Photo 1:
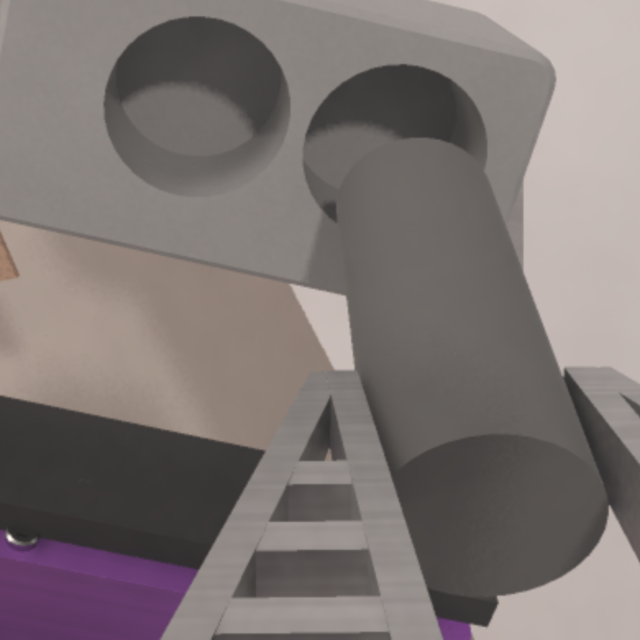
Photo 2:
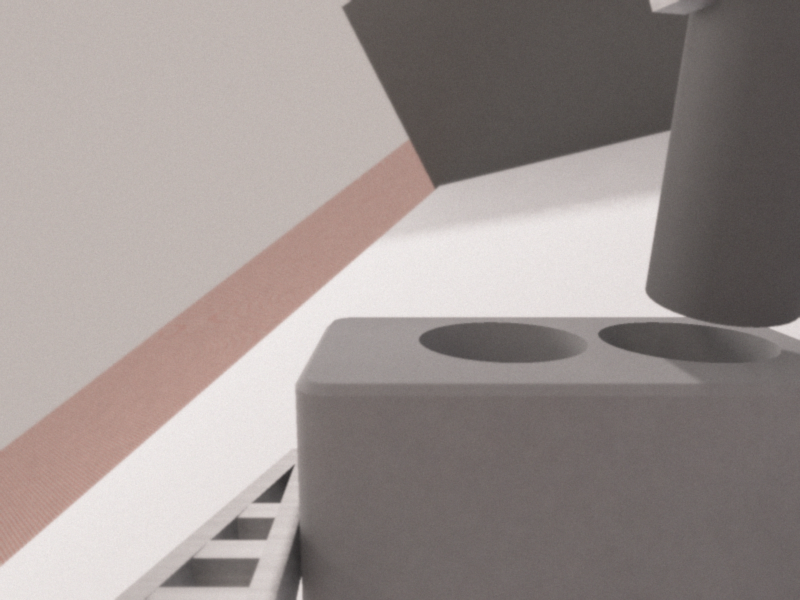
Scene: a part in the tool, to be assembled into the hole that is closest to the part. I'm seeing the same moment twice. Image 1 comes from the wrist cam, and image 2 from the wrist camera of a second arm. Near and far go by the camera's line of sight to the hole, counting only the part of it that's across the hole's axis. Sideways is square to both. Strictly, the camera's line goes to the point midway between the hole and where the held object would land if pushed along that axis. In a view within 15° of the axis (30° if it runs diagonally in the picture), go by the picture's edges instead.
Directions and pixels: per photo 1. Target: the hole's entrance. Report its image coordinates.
[394, 154]

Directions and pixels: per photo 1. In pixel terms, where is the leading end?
[413, 205]

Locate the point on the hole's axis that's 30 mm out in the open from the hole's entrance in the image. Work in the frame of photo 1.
[454, 259]

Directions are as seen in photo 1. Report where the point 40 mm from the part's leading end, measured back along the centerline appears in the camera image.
[481, 486]

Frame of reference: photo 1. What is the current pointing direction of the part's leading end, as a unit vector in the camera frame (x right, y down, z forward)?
[0.05, -0.49, 0.87]

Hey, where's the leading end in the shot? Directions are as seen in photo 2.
[719, 298]

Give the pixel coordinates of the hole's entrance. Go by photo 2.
[684, 339]

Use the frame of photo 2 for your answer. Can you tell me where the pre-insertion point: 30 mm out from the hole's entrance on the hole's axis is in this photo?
[706, 91]

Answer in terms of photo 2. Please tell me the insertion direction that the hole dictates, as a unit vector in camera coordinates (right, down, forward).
[0.00, 0.98, 0.19]

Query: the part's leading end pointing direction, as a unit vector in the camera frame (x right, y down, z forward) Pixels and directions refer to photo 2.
[0.00, 0.92, 0.39]

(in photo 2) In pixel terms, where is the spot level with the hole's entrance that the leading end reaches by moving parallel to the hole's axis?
[715, 347]

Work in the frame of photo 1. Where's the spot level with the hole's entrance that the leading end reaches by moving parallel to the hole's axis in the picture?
[403, 187]

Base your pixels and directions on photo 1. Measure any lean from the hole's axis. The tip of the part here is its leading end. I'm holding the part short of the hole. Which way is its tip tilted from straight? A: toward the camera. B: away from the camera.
A

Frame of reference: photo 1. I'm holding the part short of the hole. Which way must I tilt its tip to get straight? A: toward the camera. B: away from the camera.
B

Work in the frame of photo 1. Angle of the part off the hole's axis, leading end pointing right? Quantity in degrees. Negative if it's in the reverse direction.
8

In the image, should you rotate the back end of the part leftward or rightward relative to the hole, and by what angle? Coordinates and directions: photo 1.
Rightward, 8°

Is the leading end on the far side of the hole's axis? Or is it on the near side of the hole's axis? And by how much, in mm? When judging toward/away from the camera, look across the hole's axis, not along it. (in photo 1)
far side, 4.0 mm

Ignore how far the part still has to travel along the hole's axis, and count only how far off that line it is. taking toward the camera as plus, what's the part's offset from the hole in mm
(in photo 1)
-4.0 mm

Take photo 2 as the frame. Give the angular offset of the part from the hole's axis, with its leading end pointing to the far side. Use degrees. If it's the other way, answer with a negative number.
11

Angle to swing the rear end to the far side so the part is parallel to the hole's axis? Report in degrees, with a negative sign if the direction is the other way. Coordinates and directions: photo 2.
11
